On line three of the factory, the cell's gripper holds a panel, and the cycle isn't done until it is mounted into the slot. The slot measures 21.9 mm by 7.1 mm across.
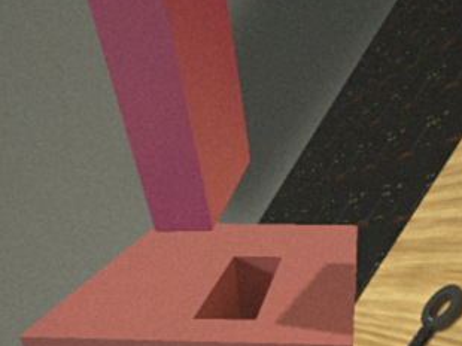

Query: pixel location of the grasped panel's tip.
(208, 193)
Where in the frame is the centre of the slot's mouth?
(243, 283)
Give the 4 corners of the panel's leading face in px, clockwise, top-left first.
(205, 163), (250, 162), (213, 231), (155, 232)
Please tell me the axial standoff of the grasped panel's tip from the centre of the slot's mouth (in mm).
10.6 mm
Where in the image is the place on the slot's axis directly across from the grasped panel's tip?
(234, 193)
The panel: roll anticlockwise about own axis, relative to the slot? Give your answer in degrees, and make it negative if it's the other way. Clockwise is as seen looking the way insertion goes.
-1
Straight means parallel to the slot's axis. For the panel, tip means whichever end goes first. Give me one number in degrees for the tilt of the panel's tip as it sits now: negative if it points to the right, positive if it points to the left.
-4°
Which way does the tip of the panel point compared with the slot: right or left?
Right
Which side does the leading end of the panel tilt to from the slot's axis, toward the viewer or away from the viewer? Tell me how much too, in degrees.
away, 8°
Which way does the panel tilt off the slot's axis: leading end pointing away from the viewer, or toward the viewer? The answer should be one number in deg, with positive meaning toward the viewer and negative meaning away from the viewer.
-8
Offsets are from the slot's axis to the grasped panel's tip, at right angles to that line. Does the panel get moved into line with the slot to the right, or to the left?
right
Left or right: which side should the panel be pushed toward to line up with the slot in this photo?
right
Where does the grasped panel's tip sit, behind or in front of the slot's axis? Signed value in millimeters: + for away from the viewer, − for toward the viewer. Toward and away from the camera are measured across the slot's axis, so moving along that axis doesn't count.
0.8
